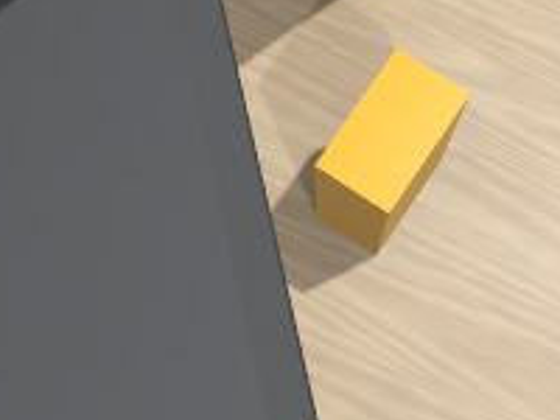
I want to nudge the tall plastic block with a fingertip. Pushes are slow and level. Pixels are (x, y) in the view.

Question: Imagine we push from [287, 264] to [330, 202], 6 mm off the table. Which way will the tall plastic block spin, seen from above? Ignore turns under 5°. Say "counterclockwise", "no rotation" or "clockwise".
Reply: clockwise
